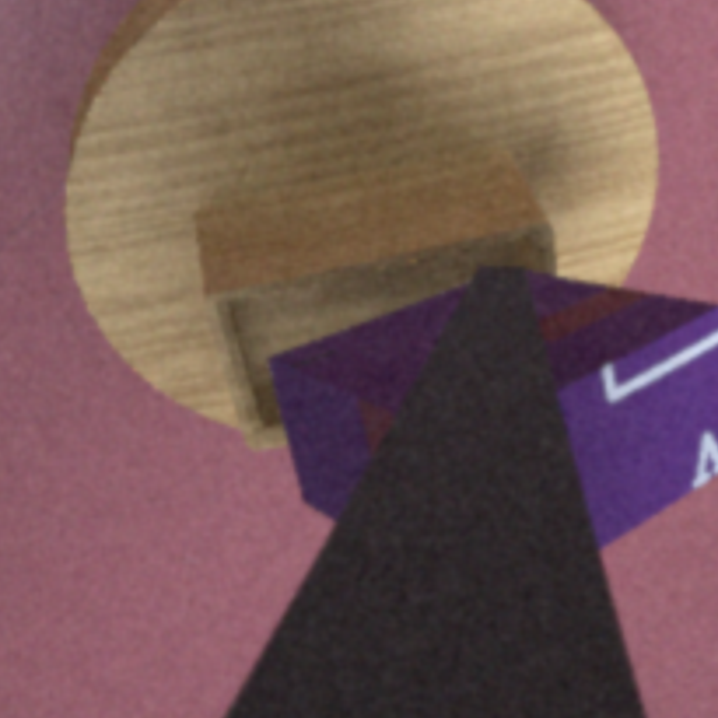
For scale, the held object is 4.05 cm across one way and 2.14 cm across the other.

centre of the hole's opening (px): (395, 343)
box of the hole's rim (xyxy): [227, 241, 544, 435]
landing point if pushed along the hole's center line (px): (391, 327)
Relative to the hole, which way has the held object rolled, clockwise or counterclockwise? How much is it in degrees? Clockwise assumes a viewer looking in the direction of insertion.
clockwise, 6 deg
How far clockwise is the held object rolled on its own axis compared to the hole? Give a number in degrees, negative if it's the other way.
6
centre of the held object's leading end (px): (410, 380)
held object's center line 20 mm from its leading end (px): (501, 413)
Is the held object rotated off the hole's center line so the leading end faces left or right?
left
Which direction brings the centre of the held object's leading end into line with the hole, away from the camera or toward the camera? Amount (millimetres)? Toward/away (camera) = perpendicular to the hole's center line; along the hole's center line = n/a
away, 3 mm
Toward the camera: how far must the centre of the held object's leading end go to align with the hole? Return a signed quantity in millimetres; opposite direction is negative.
-3
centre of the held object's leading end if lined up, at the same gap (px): (414, 396)
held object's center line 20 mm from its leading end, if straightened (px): (447, 482)
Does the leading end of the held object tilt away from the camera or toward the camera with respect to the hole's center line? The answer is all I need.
away
